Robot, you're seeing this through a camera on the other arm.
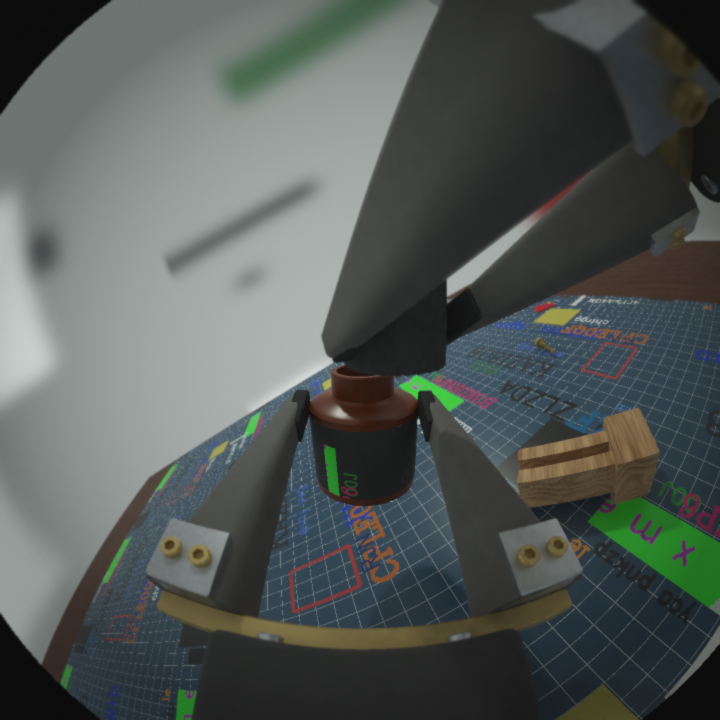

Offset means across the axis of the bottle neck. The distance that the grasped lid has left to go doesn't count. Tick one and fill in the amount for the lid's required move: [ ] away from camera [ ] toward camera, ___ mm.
Away from camera, 31.1 mm

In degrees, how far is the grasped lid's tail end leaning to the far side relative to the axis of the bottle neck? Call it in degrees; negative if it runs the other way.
0
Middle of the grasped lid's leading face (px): [395, 363]
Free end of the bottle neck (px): [362, 369]
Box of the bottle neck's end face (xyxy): [331, 362, 392, 377]
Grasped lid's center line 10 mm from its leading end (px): [394, 333]
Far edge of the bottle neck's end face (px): [363, 362]
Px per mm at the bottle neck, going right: 2.2
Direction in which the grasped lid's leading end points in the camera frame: [0.02, 0.98, 0.22]
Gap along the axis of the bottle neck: 10.0 mm
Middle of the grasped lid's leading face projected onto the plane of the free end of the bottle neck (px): [394, 390]
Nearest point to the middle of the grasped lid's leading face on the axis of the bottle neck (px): [361, 348]
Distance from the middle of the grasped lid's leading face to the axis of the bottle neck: 33.6 mm
